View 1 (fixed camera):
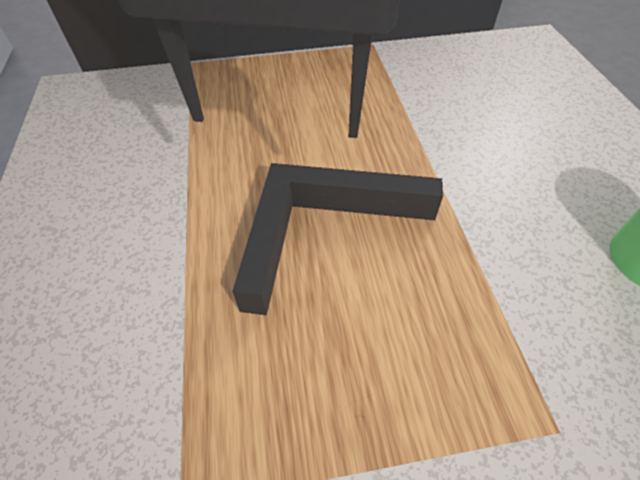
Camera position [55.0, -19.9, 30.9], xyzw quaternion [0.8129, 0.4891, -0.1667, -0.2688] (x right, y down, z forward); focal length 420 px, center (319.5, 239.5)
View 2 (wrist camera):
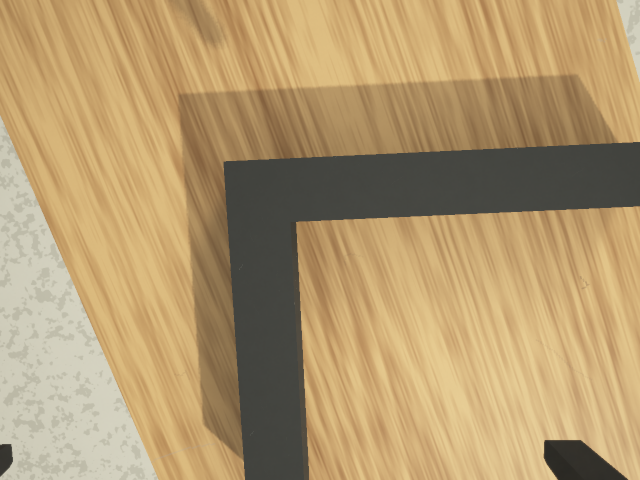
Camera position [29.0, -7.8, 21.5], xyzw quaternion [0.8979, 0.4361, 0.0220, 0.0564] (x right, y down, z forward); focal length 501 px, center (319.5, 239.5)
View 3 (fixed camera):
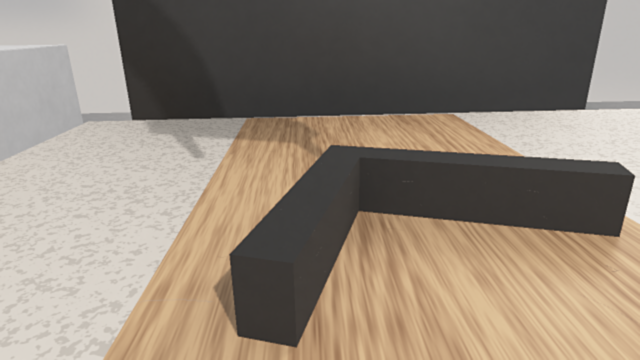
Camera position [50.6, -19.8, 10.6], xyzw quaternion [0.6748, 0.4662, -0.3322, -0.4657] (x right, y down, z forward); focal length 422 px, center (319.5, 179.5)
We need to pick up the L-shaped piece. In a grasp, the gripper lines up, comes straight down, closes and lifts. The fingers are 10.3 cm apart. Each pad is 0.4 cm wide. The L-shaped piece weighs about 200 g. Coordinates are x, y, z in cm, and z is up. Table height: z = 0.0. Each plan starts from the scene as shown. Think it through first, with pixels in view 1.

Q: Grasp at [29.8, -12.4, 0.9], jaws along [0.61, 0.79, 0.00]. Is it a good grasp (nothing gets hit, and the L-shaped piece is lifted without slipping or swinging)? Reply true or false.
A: Open fingertips: [215, 205] and [322, 218]
Their height above the table: 0.9 cm
Way in: clear.
The fingers overlap it by 2.5 cm from their tips.
Width at the pads: 2.2 cm
Once gripped, the pads press on it head-on.
Weight: about 200 g
Center of mass: [318, 212], 4.0 cm horizontally from the middle of where it's gripped
The pads can hold that.
Answer: true

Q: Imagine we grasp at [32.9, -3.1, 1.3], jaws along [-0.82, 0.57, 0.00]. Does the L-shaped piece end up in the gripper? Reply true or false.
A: Open fingertips: [367, 239] and [372, 160]
Their height above the table: 1.3 cm
Way in: clear.
The fingers overlap it by 2.2 cm from their tips.
Width at the pads: 2.2 cm
Once gripped, the pads press on it head-on.
Weight: about 200 g
Center of mass: [318, 212], 5.4 cm horizontally from the middle of where it's gripped
The pads can hold that.
Answer: true
